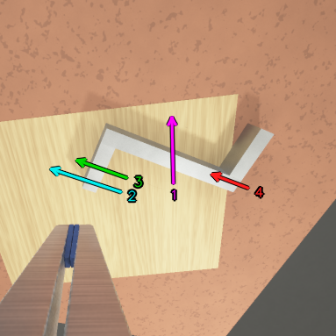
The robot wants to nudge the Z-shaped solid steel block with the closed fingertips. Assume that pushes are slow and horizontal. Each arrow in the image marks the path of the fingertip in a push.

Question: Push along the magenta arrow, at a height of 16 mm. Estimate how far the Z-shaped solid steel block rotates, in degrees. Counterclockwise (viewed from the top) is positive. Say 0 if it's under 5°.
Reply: 21
